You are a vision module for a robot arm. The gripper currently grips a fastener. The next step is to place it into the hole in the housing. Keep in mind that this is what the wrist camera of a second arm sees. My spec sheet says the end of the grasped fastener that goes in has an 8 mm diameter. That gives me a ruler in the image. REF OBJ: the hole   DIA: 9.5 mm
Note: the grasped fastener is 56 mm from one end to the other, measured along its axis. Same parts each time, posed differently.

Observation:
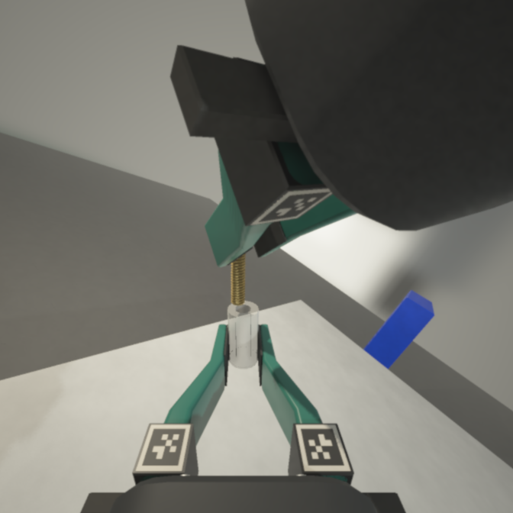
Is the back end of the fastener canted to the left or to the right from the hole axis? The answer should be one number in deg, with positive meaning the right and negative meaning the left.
1

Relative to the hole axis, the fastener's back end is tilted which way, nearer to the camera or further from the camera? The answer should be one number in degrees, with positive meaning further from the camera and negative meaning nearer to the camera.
1
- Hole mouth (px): [243, 308]
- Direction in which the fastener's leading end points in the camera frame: [-0.02, 0.95, 0.32]

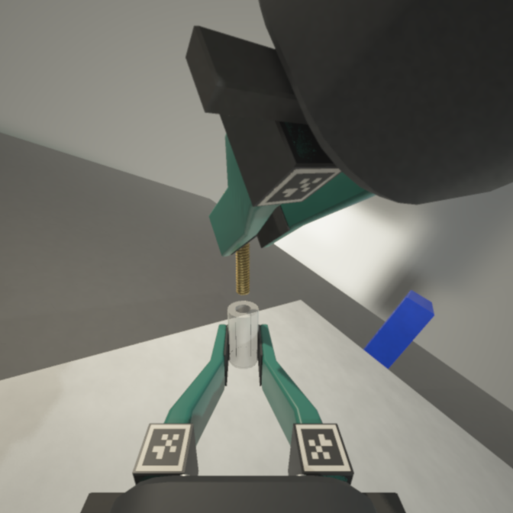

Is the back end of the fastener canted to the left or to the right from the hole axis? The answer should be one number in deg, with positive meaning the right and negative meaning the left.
0

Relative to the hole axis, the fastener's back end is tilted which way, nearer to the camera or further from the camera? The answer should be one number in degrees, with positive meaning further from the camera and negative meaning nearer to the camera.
0
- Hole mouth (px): [243, 308]
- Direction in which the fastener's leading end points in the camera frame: [0.01, 0.94, 0.33]

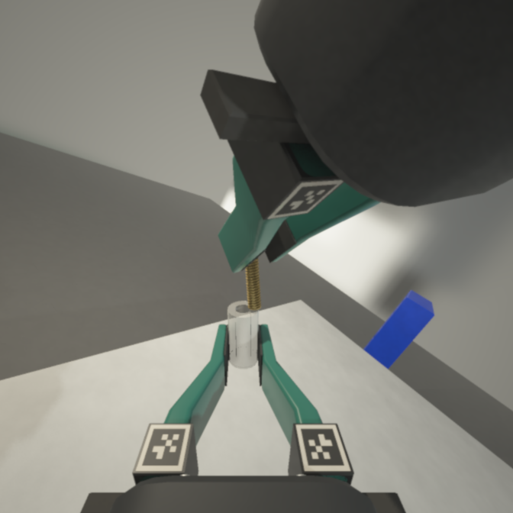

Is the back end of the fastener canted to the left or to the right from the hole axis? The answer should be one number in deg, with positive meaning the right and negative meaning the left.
-4

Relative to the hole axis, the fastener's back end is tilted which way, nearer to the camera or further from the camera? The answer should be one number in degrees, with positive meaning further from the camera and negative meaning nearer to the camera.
5
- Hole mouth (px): [243, 308]
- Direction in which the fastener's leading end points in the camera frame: [0.07, 0.96, 0.25]

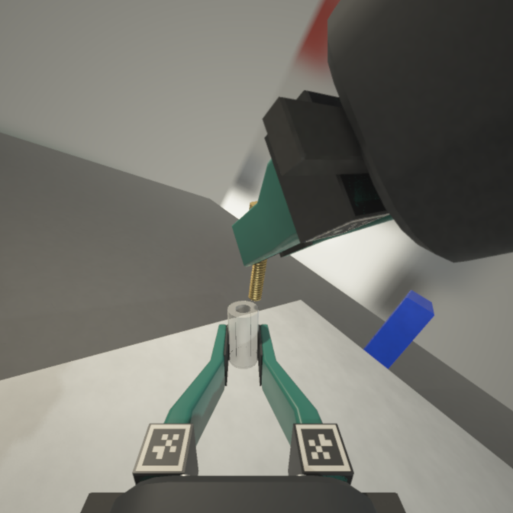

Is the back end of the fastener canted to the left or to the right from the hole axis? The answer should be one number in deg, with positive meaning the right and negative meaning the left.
6

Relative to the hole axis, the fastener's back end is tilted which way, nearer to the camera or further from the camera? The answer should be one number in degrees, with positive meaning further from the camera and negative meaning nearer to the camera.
-5
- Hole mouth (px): [243, 308]
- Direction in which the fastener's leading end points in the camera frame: [-0.10, 0.91, 0.41]

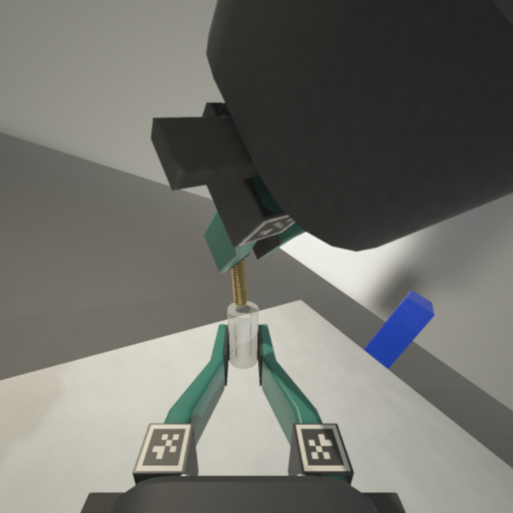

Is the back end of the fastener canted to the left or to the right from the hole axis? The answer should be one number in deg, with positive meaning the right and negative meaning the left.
-3

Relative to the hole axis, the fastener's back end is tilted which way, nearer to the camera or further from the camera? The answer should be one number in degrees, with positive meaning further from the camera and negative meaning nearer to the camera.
-2
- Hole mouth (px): [243, 308]
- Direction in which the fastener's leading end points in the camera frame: [0.05, 0.93, 0.36]

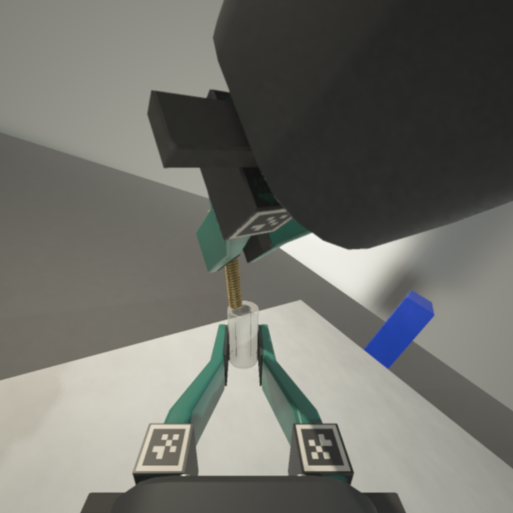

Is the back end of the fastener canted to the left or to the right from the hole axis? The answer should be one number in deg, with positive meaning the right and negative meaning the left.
-4

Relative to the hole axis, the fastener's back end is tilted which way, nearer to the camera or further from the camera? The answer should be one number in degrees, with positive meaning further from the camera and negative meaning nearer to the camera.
2
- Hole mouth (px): [243, 308]
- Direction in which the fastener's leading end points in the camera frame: [0.08, 0.95, 0.29]
